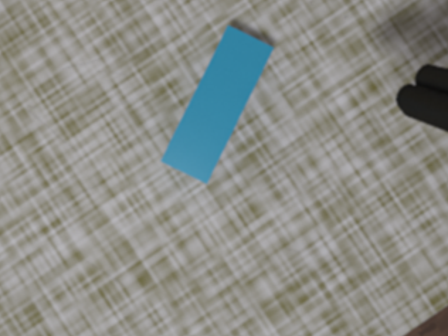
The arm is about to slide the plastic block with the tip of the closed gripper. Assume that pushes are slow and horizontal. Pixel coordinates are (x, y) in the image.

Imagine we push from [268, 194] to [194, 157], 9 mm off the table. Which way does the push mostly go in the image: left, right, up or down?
left

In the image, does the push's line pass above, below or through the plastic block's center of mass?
Below it

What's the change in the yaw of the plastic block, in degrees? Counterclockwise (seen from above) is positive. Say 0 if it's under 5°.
-19
